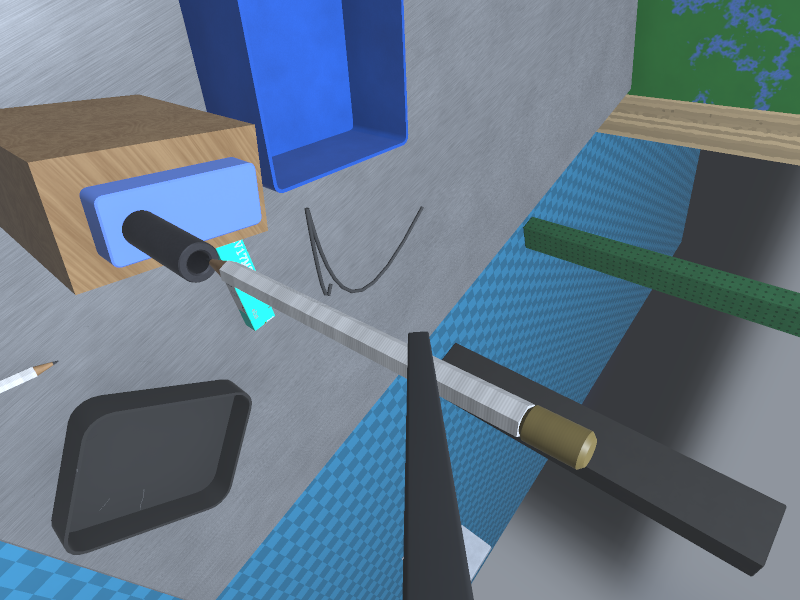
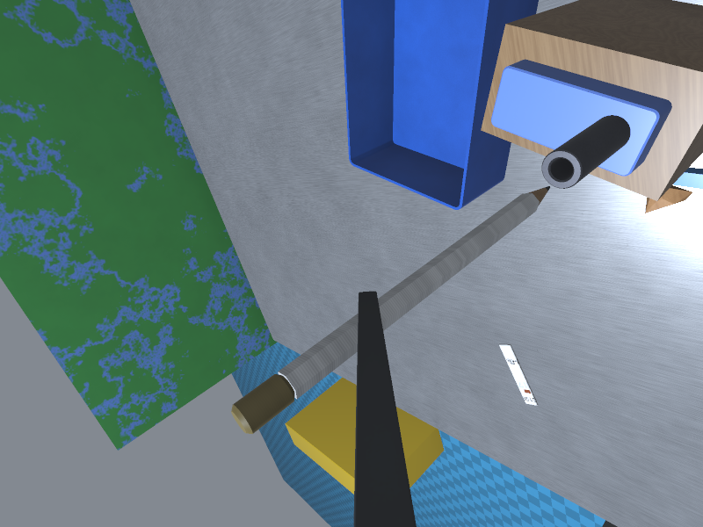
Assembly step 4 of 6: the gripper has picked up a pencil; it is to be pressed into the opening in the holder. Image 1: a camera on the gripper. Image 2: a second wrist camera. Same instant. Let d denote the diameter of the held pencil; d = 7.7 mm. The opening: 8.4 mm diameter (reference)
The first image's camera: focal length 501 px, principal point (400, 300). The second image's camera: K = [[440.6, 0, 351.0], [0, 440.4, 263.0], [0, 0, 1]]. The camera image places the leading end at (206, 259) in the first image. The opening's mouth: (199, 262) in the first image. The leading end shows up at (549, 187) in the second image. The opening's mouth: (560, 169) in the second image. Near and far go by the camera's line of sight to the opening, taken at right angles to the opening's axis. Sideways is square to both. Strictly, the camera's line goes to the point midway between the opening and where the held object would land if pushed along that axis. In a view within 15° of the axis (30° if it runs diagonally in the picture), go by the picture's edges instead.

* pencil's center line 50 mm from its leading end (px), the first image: (303, 308)
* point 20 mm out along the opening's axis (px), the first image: (231, 281)
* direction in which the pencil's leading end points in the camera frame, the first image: [-0.76, -0.32, 0.57]
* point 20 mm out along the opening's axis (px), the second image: (533, 190)
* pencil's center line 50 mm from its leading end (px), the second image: (465, 250)
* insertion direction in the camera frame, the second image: [0.72, -0.46, 0.52]
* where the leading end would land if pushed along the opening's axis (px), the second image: (558, 179)
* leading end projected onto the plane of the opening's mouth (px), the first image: (195, 253)
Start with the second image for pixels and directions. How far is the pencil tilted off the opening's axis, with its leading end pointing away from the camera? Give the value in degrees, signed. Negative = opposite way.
-2.0
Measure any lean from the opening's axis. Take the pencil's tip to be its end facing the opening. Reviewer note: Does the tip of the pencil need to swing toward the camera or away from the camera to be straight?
The tip needs to swing 2.0° away from the camera.
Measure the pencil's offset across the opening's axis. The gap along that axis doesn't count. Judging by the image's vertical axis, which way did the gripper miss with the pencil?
Down
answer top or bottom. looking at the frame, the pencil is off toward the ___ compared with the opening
bottom
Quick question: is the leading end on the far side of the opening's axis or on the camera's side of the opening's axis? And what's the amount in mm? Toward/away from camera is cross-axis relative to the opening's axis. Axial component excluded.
far side, 3.1 mm
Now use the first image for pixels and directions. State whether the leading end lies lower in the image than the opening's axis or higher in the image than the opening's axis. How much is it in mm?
higher, 2.2 mm
